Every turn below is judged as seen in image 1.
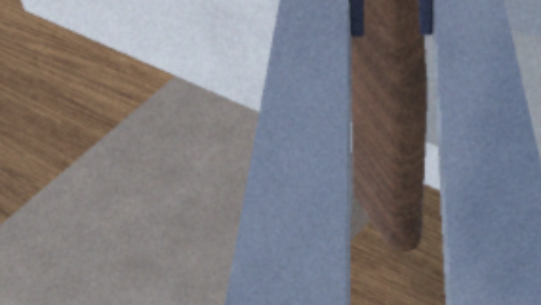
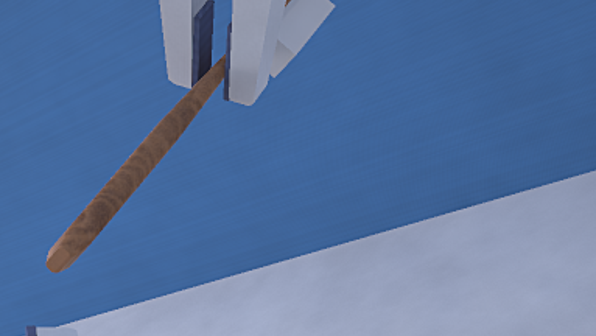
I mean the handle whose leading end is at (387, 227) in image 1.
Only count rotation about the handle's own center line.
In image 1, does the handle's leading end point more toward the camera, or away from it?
Away
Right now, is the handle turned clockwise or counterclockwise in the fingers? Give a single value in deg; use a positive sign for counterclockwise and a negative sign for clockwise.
30.1
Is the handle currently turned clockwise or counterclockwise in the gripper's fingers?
Counterclockwise
